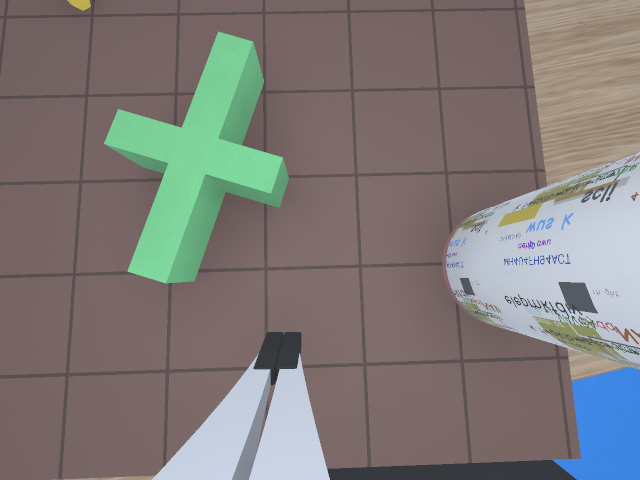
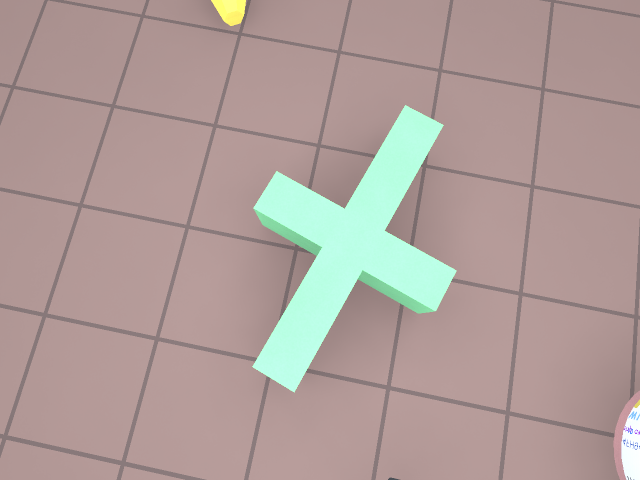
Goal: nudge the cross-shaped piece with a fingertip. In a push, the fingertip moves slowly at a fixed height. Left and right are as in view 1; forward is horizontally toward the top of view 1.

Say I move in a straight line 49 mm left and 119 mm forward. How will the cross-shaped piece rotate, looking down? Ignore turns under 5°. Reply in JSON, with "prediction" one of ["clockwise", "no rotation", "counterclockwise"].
{"prediction": "counterclockwise"}

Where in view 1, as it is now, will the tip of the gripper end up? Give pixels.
(197, 112)

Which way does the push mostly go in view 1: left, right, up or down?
up

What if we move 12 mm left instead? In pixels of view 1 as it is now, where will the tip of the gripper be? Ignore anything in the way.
(259, 338)
